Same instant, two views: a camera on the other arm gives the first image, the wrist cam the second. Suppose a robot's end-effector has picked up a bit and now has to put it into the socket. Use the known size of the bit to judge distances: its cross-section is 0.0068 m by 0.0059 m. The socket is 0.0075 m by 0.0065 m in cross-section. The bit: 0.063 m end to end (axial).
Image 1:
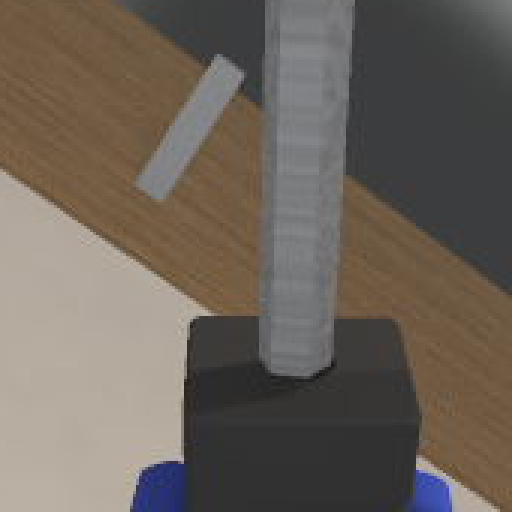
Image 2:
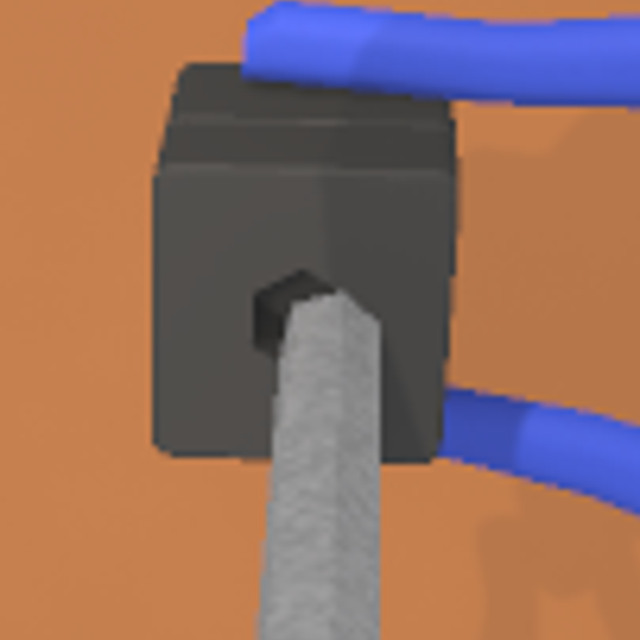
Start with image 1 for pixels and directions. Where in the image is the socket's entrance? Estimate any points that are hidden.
[298, 363]
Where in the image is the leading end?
[294, 363]
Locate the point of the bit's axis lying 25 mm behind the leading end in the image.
[306, 84]
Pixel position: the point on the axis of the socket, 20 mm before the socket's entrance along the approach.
[307, 152]
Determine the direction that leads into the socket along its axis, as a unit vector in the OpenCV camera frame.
[-0.02, 0.80, 0.59]
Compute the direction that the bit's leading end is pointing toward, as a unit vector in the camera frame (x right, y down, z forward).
[-0.02, 0.80, 0.59]
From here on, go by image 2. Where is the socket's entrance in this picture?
[300, 322]
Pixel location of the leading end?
[330, 335]
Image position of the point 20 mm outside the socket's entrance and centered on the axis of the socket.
[291, 449]
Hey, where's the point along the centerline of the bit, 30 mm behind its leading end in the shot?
[320, 541]
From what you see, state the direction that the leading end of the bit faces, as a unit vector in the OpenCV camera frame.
[0.07, -0.56, 0.82]
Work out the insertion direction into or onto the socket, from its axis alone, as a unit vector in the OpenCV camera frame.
[0.07, -0.56, 0.82]
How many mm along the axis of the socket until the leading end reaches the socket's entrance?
1.1 mm
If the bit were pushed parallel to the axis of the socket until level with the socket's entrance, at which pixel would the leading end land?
[330, 329]
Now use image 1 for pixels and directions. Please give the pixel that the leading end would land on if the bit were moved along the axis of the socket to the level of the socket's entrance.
[294, 374]
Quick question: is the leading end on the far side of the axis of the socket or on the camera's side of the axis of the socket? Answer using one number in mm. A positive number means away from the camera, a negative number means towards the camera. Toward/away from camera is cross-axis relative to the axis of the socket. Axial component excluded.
-2.0
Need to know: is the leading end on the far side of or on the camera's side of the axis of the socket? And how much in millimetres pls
camera's side, 2.0 mm
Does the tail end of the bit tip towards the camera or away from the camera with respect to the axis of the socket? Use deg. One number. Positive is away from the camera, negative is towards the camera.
0.0
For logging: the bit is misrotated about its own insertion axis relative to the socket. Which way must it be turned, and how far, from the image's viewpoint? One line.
counterclockwise 11.7 degrees
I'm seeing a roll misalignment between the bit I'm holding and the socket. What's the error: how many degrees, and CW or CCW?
11.7° CW
